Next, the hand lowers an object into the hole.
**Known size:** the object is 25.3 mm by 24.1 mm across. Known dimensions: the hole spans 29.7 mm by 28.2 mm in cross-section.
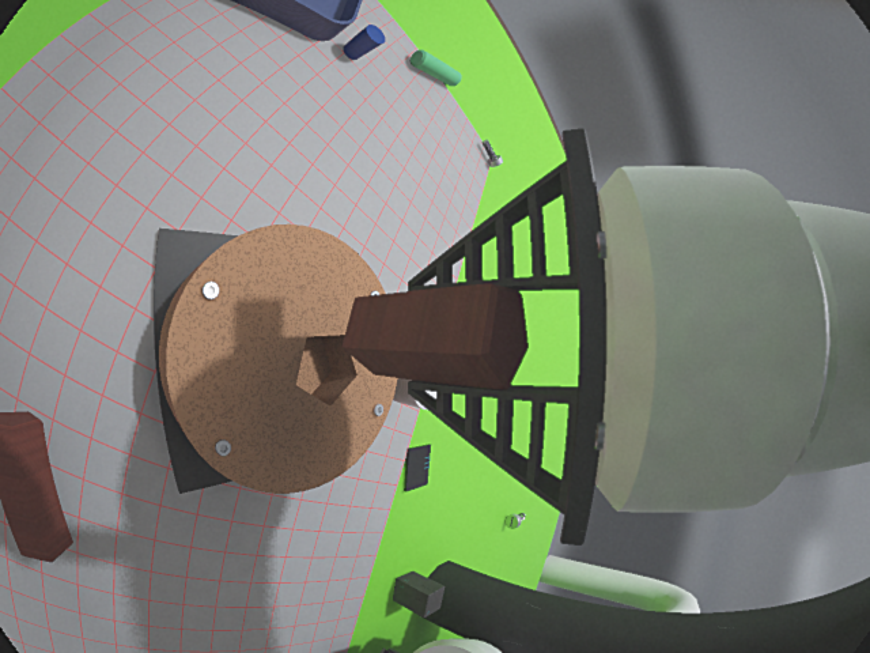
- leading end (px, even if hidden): [371, 333]
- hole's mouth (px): [328, 367]
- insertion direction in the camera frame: [-0.80, 0.00, 0.60]
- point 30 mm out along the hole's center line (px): [379, 375]
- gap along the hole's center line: 30 mm
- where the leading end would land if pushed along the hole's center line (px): [321, 332]
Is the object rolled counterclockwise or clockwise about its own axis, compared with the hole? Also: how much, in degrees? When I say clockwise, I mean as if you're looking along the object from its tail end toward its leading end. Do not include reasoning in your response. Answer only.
clockwise, 2 deg
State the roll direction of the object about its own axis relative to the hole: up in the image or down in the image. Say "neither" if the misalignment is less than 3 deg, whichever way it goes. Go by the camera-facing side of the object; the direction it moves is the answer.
neither
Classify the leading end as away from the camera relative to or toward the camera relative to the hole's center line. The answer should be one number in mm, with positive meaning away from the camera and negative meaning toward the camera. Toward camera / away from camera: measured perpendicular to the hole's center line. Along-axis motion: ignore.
-4
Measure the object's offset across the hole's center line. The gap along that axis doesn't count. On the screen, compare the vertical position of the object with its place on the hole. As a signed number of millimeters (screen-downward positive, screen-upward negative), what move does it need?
+13 mm
